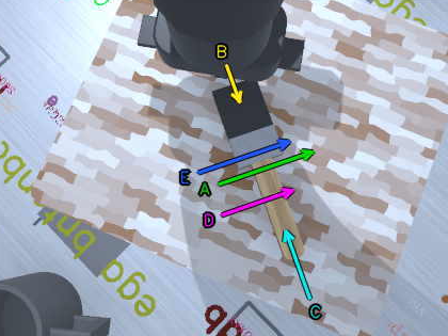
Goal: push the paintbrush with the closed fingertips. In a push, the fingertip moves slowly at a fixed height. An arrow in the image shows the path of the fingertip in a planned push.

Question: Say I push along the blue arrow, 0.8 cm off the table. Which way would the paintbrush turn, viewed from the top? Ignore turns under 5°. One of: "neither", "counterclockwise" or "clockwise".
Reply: clockwise
